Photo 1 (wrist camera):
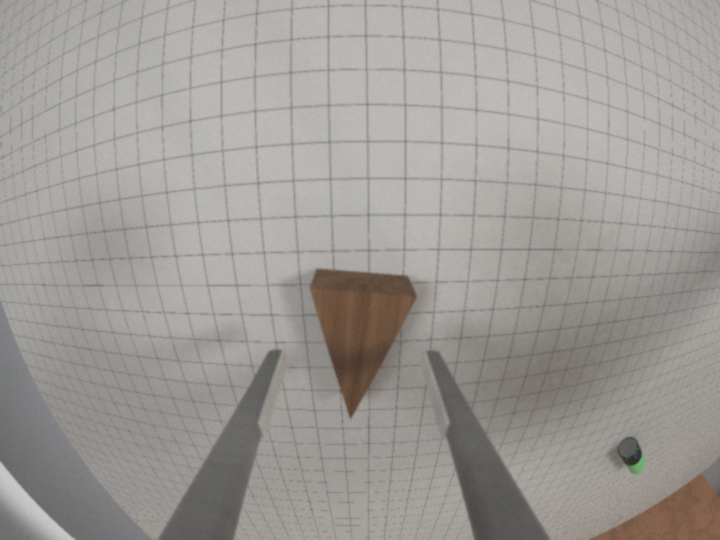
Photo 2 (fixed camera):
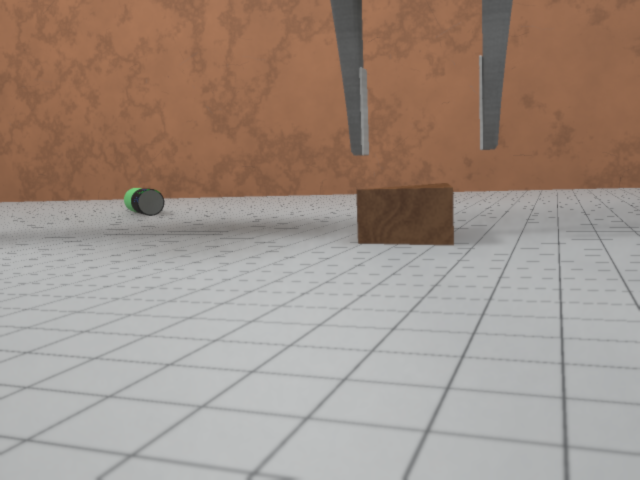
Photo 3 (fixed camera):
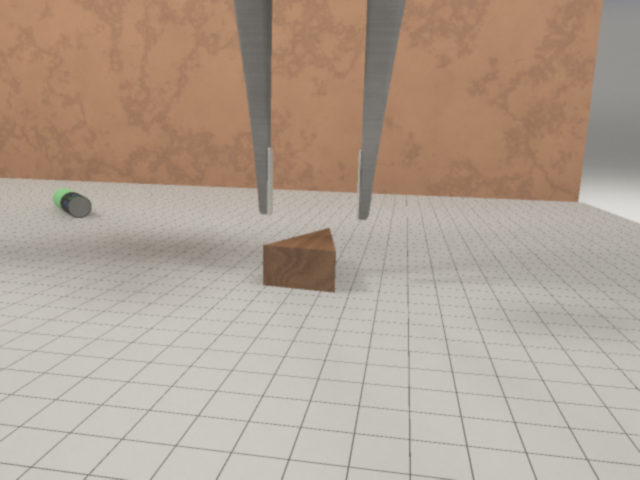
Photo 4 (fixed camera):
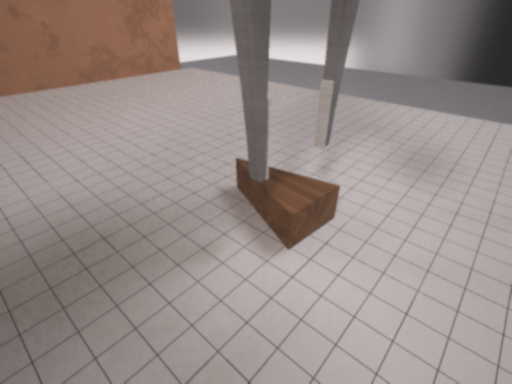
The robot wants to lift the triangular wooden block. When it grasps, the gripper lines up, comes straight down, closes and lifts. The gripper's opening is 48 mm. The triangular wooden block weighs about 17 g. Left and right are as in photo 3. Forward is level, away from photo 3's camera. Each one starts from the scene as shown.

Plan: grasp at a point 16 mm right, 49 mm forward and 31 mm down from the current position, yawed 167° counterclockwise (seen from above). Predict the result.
The fingers miss it, and close on air.

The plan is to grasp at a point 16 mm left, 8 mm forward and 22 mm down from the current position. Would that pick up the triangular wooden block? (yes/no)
no

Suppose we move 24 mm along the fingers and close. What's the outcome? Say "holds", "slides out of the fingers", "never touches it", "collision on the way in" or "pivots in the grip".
holds

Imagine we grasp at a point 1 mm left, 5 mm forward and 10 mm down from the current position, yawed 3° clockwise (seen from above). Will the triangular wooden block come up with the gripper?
No

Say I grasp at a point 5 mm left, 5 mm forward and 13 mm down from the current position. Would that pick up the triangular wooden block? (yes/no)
no

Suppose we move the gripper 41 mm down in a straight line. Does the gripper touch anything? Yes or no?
Yes

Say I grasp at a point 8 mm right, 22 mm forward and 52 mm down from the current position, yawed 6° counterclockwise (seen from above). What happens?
A finger hits the table on the way in.

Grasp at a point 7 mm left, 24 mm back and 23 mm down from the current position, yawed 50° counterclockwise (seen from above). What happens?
A finger hits the triangular wooden block on the way in.
